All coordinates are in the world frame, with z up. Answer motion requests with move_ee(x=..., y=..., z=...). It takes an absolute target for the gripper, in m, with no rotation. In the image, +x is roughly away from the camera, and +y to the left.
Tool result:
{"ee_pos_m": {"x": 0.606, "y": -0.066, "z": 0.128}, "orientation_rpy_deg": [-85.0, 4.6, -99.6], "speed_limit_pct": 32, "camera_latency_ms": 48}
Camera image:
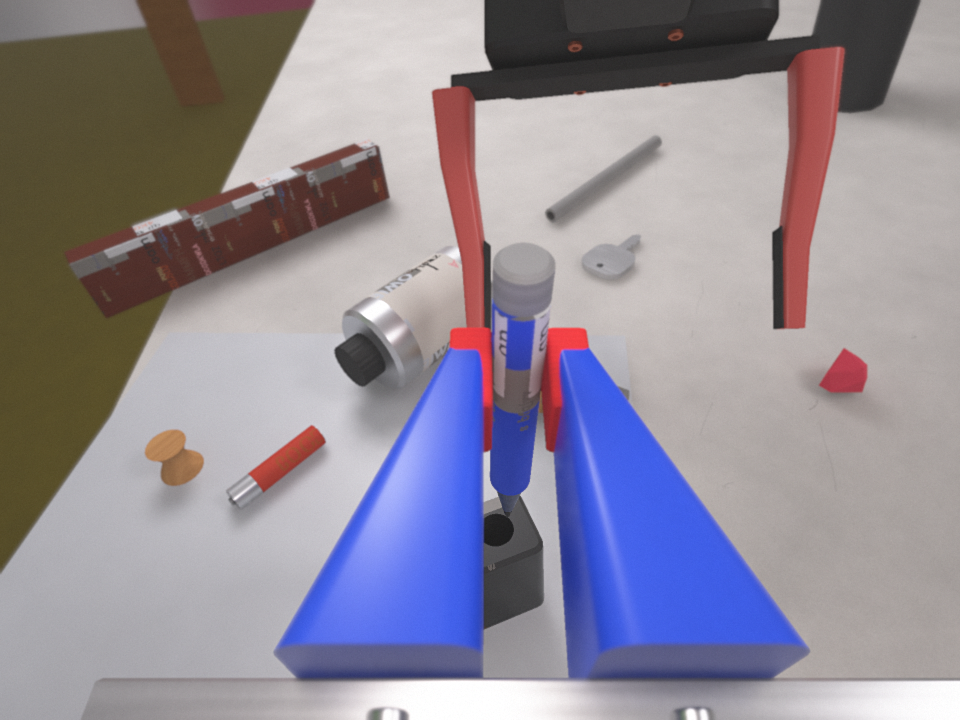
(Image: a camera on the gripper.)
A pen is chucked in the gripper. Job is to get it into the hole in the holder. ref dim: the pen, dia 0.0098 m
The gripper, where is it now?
{"x": 0.606, "y": -0.066, "z": 0.128}
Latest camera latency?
48 ms
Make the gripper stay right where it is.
move_ee(x=0.606, y=-0.066, z=0.128)
